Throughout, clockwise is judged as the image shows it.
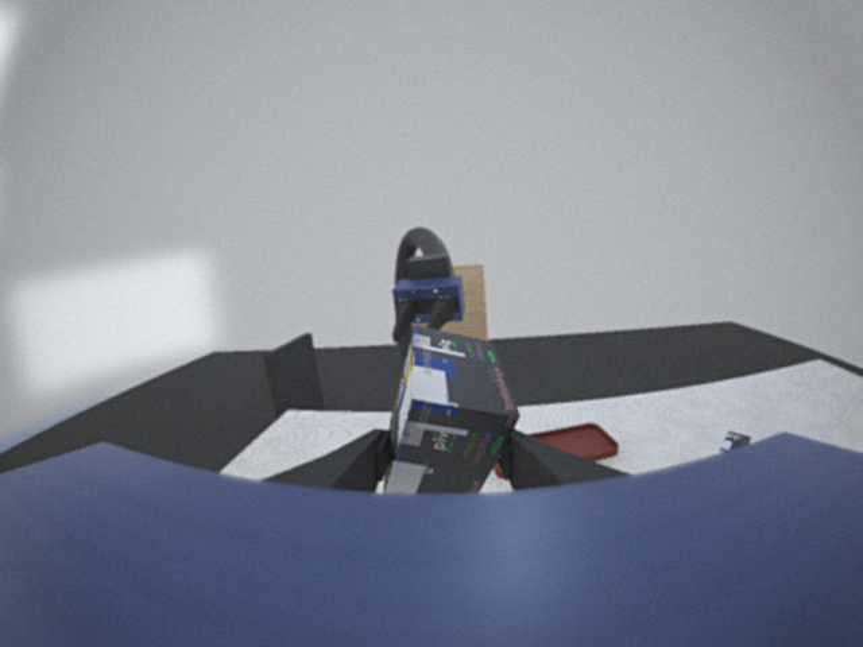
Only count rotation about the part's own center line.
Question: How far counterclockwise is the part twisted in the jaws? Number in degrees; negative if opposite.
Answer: -15
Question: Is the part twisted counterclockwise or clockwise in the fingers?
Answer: Clockwise
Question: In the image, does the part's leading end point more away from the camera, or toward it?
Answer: Away
